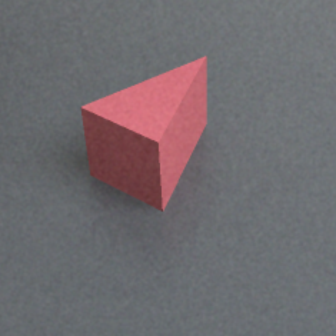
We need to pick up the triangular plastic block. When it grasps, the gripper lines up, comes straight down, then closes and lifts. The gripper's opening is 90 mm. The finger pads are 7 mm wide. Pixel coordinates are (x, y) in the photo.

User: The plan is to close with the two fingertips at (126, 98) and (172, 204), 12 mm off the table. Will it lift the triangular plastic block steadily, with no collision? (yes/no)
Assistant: yes
